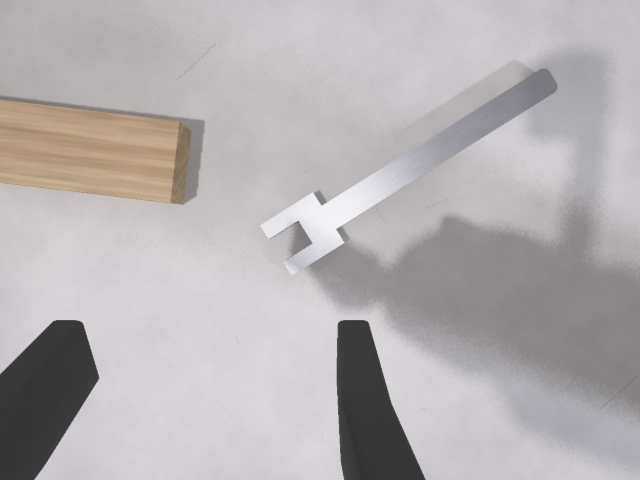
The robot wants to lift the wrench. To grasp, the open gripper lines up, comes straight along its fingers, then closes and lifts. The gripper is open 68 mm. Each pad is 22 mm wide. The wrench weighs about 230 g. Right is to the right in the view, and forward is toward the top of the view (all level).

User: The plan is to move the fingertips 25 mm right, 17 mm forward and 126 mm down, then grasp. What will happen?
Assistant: It slips out of the fingers as they lift.

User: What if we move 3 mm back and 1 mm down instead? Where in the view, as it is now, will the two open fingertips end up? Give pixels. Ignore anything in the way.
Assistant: [93, 360] and [336, 360]
